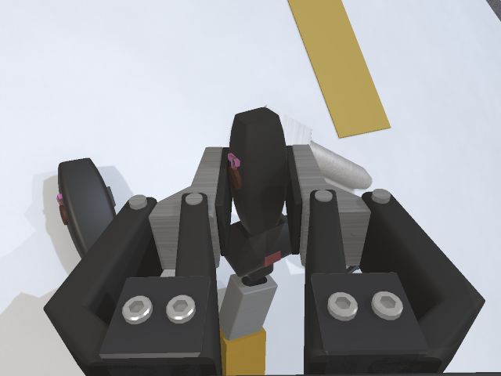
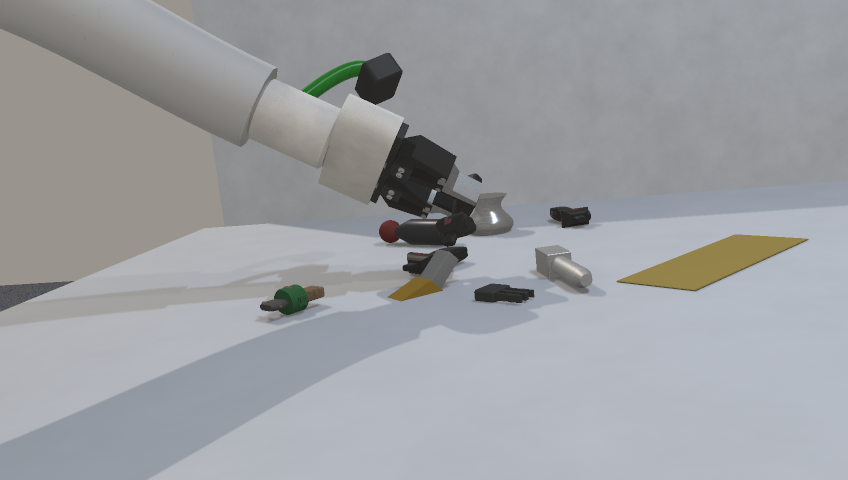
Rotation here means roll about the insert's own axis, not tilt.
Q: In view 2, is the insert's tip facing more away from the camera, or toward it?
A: Toward
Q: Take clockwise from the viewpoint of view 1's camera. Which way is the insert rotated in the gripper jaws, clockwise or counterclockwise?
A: Counterclockwise
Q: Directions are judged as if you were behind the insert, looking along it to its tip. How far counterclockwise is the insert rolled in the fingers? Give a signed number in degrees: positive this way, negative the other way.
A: 30.0
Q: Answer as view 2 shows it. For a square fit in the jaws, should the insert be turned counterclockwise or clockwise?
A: Counterclockwise
